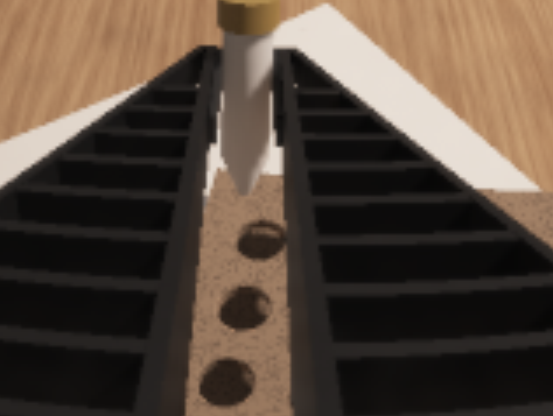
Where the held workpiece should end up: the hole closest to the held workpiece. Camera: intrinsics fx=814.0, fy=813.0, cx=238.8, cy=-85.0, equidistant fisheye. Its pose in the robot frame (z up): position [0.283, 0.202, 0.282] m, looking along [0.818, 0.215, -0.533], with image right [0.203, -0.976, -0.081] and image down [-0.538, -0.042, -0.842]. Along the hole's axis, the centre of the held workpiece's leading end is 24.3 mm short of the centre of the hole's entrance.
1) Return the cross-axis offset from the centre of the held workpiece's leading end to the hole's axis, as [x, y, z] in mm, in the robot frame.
[5.1, -0.7, 0.0]

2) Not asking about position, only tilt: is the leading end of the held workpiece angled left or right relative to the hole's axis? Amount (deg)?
Left, 7°

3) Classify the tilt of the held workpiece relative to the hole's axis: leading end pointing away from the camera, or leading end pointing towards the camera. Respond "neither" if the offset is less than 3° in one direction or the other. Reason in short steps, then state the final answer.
If it were straight, the held workpiece would be seen about 38° from end-on
It's seen about 58° from end-on
Its back end leans 58 - 38 = 20° away from the camera, so its leading end points towards the camera
Answer: Towards

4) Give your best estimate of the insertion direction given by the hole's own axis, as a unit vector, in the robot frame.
[0.00, 0.00, -1.00]

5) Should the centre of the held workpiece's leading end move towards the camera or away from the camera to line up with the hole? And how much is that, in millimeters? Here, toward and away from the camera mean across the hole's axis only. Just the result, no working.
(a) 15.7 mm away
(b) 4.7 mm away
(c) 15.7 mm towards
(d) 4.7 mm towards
b

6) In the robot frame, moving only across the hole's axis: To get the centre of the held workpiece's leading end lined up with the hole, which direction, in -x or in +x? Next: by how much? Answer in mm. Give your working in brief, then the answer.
Move right ≈ 2.1 mm, along [0.28, -0.96, 0.00]
Move away from the camera ≈ 4.7 mm, along [0.96, 0.28, 0.00]
x: 2.1 × 0.28 + 4.7 × 0.96 = 5.1 mm
Answer: +x, 5.1 mm

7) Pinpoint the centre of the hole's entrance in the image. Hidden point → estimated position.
[259, 239]

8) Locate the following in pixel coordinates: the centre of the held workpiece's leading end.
[244, 192]

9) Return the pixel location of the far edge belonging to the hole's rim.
[257, 220]

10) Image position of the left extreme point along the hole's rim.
[235, 242]

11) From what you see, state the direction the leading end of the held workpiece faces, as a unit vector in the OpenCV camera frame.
[-0.02, 0.98, 0.22]

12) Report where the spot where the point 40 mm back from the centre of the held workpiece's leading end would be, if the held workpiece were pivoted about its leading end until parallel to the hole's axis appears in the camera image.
[226, 47]

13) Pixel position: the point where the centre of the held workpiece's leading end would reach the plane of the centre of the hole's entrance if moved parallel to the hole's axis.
[252, 257]
